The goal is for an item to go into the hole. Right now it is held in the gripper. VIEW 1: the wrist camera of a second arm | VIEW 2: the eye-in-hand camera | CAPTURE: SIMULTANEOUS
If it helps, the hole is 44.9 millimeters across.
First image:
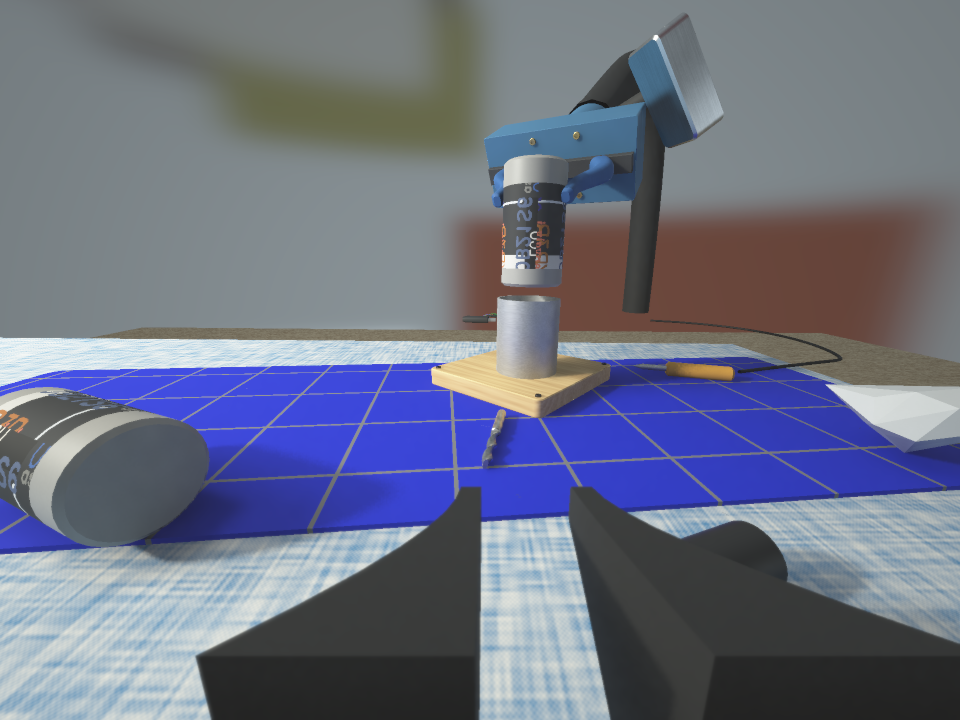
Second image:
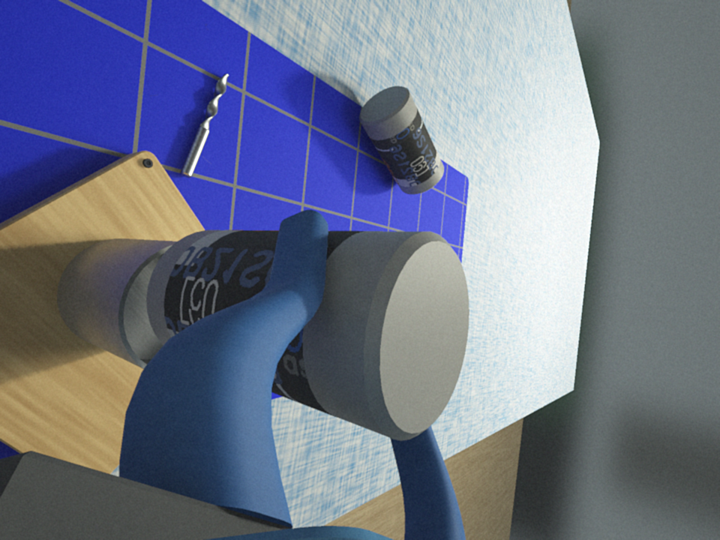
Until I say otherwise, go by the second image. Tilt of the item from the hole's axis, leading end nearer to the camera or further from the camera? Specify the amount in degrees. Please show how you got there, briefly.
Leading end at (210, 294)
50 mm back along its center line: (319, 314)
If it were straight, that would be at (319, 315)
The difference has a component of 0.1 px nearer to the camera
At about 2.57 px/mm, that's 0.1 / 2.57 = 0.0 mm
Its back end leans asin(0.0 / 50) = 0° that way
Final answer: 0 deg
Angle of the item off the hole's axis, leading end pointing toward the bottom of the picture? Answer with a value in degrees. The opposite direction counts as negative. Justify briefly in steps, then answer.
Leading end at (210, 294)
50 mm back along its center line: (319, 314)
If it were straight, that would be at (319, 315)
The difference has a component of 1.1 px toward the top of the picture
At about 3.87 px/mm, that's 1.1 / 3.87 = 0.3 mm
Its back end leans asin(0.3 / 50) = 0° that way
Final answer: 0
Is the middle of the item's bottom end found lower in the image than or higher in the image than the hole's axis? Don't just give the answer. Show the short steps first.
Leading end at (210, 294), hole at (192, 309)
Gap along the axis ≈ 10.1 mm
Pushed straight in, it lands at (194, 291)
Its miss has a component of 18.4 px toward the top of the picture
Scale that way ≈ 2.88 px/mm
Offset = 18.4 / 2.88 = 6.4 mm
Final answer: higher
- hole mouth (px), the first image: (528, 298)
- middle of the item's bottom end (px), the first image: (531, 285)
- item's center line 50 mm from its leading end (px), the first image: (534, 213)
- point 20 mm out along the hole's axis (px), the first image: (529, 271)
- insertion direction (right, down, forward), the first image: [-0.01, 0.97, 0.25]
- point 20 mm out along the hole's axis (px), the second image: (225, 318)
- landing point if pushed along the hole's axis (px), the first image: (530, 299)
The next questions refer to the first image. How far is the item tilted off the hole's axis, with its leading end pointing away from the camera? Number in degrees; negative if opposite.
0
